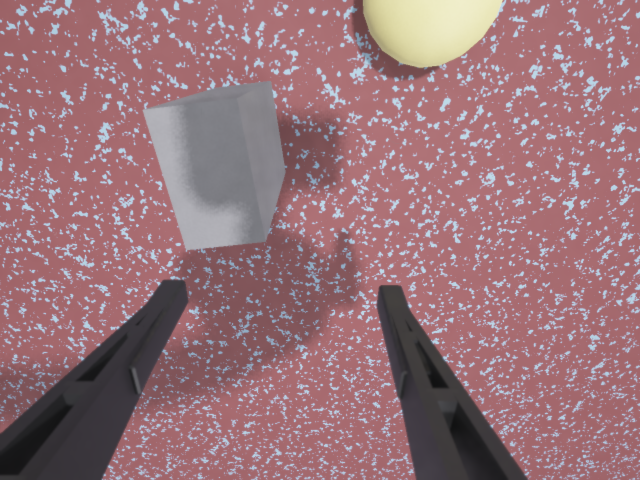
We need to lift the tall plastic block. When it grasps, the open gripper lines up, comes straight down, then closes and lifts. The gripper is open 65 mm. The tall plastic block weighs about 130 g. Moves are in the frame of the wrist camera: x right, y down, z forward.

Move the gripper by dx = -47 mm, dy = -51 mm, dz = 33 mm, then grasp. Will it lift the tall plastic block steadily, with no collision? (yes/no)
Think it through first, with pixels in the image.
Open fingertips: [105, 161] and [257, 166]
Their height above the table: 60 mm
Way in: a finger hits the tall plastic block at [258, 203].
Answer: no
